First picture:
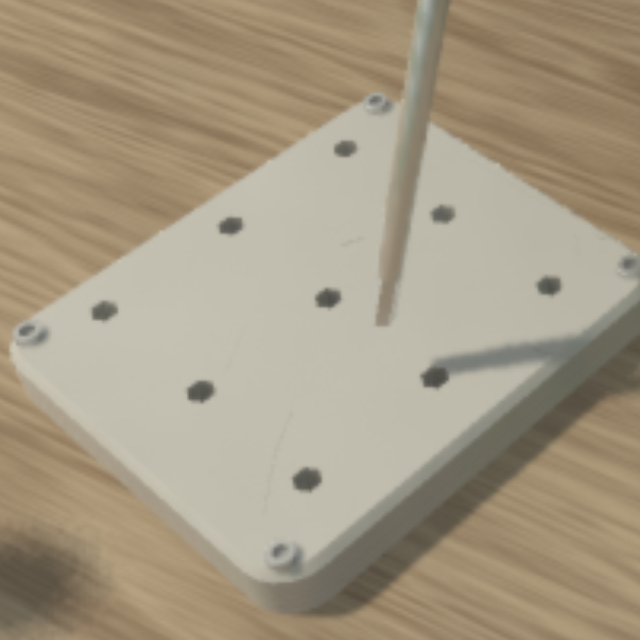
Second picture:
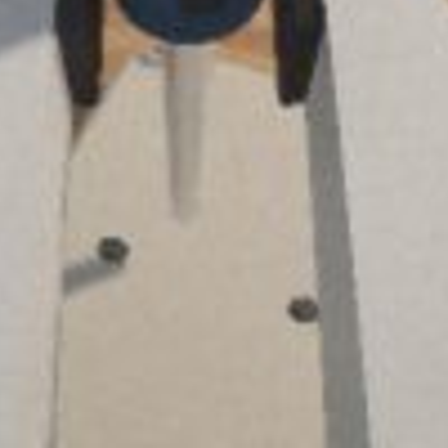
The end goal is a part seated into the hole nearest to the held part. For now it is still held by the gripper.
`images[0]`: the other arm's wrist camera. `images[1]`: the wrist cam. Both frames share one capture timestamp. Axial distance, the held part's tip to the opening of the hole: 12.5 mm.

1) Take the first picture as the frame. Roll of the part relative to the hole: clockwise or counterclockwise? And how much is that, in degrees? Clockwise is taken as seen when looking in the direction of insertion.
Unclear from this view: somewhere between 10° clockwise and 26° counterclockwise. A closer look or another angle would help.
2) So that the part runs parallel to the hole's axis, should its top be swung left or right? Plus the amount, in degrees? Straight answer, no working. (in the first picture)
Left, 16°
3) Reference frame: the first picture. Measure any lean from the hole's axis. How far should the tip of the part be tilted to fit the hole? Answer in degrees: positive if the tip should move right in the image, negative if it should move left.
+16°
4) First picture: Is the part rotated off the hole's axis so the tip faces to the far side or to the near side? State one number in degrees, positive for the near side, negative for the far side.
10
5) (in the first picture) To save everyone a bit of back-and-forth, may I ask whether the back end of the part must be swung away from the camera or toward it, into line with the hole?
Toward
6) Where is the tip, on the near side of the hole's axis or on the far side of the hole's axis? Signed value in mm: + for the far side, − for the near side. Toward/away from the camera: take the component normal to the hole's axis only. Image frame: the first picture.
4.7
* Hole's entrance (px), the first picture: [434, 377]
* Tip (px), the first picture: [380, 319]
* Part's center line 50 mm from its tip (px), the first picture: [422, 68]
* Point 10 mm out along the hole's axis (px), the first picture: [428, 341]
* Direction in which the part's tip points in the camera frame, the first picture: [-0.23, 0.82, 0.53]
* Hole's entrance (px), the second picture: [112, 249]
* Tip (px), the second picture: [185, 209]
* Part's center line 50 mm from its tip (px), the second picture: [187, 80]
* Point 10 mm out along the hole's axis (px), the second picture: [119, 216]
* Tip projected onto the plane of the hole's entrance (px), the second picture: [173, 251]
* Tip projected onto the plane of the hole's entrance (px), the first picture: [389, 365]
